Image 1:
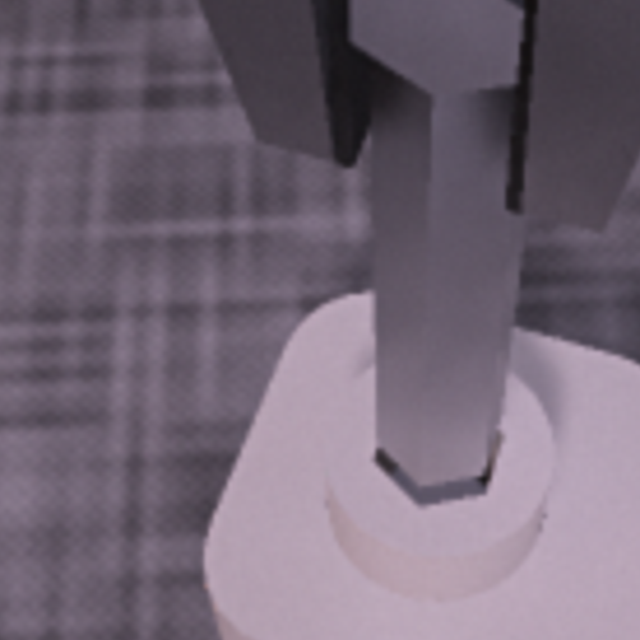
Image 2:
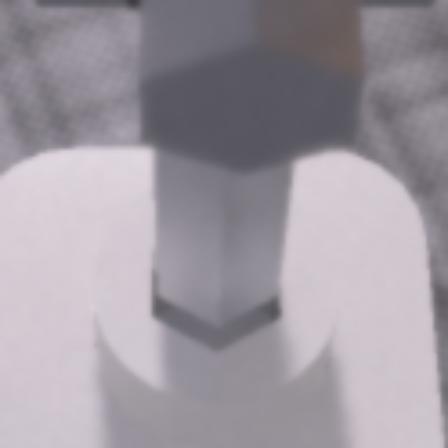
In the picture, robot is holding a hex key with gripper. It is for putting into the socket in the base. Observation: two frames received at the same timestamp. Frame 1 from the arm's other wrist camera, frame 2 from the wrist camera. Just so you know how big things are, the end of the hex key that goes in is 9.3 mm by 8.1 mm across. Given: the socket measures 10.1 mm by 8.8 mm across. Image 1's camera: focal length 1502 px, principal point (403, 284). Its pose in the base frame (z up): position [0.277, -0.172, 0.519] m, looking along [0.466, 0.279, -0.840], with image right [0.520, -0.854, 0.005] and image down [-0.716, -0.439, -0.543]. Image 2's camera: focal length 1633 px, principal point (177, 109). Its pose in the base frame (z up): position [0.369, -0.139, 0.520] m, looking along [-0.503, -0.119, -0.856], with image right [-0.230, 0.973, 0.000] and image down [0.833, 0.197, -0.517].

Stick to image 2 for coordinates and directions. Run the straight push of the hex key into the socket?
Yes. It's lined up and straight, so guide it straight in.
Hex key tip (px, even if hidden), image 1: (439, 435)
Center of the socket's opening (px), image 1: (439, 448)
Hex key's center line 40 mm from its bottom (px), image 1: (459, 70)
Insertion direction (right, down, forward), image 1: [0.00, 0.54, 0.84]
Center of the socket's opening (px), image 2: (216, 283)
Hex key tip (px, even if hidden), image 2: (216, 266)
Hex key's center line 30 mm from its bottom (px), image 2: (229, 12)
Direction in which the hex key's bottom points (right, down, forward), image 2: [0.00, 0.52, 0.86]
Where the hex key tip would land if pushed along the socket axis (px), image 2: (216, 281)
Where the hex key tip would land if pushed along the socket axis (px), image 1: (438, 449)
